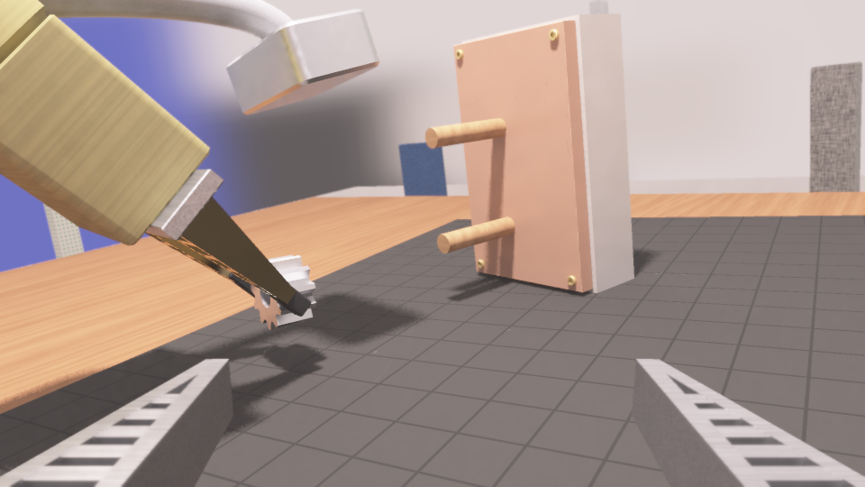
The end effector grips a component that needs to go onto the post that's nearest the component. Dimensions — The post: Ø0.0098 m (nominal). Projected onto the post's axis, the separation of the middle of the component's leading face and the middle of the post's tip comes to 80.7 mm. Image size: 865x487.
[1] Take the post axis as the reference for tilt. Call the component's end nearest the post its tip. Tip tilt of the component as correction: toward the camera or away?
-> As correction, the tip should be tilted 2° toward the camera.
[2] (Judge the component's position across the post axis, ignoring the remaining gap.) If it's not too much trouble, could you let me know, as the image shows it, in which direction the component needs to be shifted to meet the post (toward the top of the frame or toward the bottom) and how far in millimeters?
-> Toward the top of the frame, 1.9 mm
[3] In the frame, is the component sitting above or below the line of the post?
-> Below
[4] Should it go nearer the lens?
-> No
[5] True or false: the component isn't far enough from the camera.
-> True
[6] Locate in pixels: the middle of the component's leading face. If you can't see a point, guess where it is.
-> (299, 288)
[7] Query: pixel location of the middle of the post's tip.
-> (443, 243)
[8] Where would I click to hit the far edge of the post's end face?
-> (437, 245)
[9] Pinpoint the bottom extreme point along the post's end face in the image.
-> (445, 253)
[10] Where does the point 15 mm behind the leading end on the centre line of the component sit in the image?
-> (266, 295)
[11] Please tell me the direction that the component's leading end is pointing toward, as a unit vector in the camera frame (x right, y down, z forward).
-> [0.78, -0.15, 0.60]
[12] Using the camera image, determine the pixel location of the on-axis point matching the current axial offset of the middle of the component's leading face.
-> (296, 284)
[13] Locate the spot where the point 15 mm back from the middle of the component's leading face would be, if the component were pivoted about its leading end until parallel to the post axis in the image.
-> (266, 297)
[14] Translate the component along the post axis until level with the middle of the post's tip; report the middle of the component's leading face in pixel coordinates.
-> (447, 246)
